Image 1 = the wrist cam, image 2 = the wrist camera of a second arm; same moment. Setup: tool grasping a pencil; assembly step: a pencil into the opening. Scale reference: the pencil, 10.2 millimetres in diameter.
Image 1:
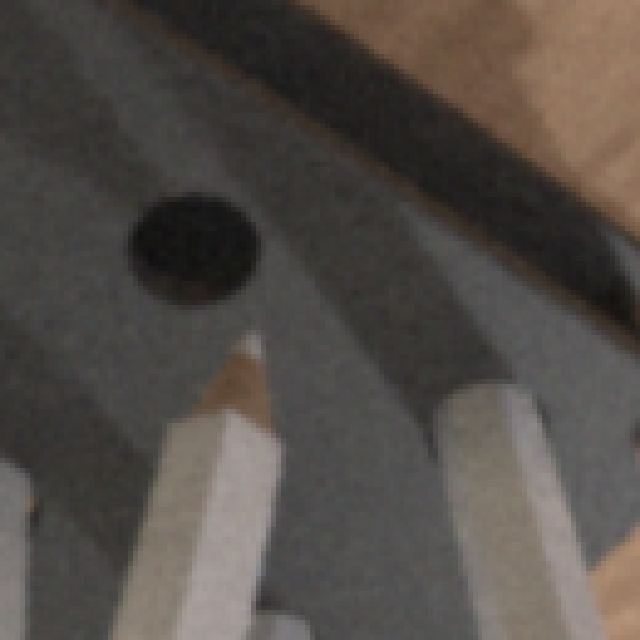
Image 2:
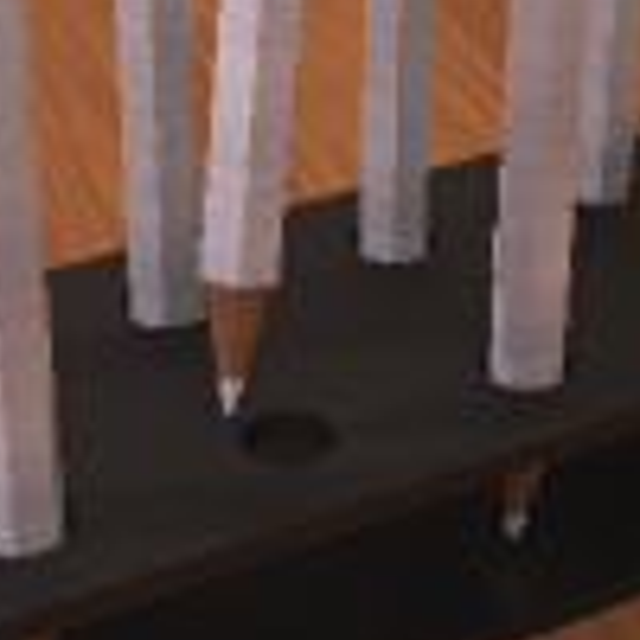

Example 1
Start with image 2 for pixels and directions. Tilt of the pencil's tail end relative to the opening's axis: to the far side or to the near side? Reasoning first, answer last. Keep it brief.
Leading end at x=229, y=410
30 mm back along its center line: x=247, y=173
If it were straight, that would be at x=224, y=192
The difference has a component of 23.1 px to the far side
At about 4.42 px/mm, that's 23.1 / 4.42 = 5.2 mm
Its tail end leans asin(5.2 / 30) = 10° that way, so its leading end points to the near side
Answer: far side
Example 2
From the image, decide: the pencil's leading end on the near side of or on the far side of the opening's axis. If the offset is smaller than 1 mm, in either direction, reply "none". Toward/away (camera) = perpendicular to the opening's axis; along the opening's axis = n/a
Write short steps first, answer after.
Image 2: leading end at x=229, y=410, opening at x=288, y=438
Image 1: leading end at x=251, y=336, opening at x=193, y=251
Let g be the gap along the axis, d the offset away from image 2's camera, and s the offset to the right in image 2
s ≈ -7.0 mm
In image 2 it looks 3.3 mm out along the axis: 0.81 g + 0.59 d + 0.01 s = 3.3
In image 1 it looks 4.3 mm across the axis (right is positive): -0.92 d - 0.39 s = 4.3
Solving: g = 5.4 mm, d = -1.7 mm
Answer: near side
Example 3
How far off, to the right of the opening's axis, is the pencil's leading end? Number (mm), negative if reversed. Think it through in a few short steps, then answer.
Leading end at x=229, y=410, opening at x=288, y=438
Gap along the axis ≈ 5.4 mm
Pushed straight in, it lands at x=229, y=447
Its miss has a component of 58.5 px left
Scale that way ≈ 8.33 px/mm
Offset = 58.5 / 8.33 = 7.0 mm
Answer: -7.0
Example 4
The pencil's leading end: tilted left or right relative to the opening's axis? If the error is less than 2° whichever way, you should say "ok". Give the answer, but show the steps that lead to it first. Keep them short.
Leading end at x=229, y=410
30 mm back along its center line: x=247, y=173
If it were straight, that would be at x=224, y=192
The difference has a component of 23.5 px right
At about 8.92 px/mm, that's 23.5 / 8.92 = 2.6 mm
Its tail end leans asin(2.6 / 30) = 5° that way, so its leading end points left
Answer: left
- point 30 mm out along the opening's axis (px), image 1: x=212, y=458
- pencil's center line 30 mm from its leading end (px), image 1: x=199, y=557
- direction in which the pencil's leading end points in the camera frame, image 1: [0.19, -0.65, 0.74]
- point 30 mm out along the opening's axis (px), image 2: x=287, y=225
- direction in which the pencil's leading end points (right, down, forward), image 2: [-0.12, 0.92, 0.38]
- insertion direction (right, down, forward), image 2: [-0.05, 0.84, 0.55]
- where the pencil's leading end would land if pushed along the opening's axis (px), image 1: x=247, y=303
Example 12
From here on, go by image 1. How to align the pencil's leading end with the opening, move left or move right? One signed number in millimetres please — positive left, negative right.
4.1
